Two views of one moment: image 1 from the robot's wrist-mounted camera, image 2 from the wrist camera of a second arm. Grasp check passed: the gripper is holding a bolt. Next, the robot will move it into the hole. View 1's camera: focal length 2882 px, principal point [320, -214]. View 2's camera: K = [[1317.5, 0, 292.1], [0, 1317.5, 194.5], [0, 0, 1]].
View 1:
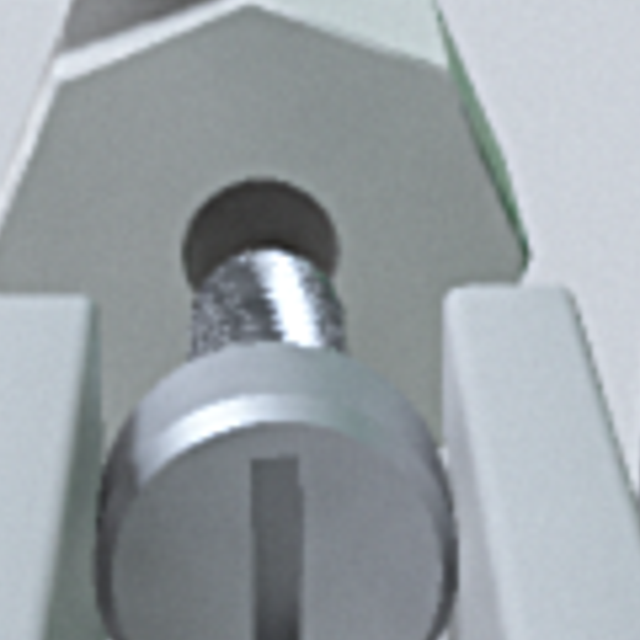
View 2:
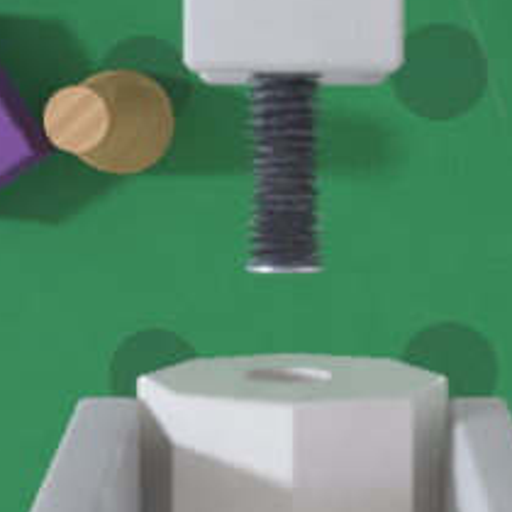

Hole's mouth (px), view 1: [261, 254]
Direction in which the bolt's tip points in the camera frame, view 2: [0.00, 1.00, 0.02]
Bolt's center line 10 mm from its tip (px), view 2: [285, 168]
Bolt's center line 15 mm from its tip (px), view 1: [271, 440]
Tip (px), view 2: [285, 270]
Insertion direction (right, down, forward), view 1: [-0.02, -0.18, 0.98]
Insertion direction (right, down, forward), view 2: [0.00, 1.00, 0.03]
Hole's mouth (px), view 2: [286, 374]
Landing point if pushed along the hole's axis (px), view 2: [285, 374]
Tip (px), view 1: [266, 321]
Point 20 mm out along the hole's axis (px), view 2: [286, 171]

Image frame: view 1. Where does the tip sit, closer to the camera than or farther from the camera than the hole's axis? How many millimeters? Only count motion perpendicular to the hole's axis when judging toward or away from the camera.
0.1 mm closer
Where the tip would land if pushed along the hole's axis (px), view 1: [265, 252]

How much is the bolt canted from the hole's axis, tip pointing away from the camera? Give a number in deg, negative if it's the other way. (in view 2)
-0.6
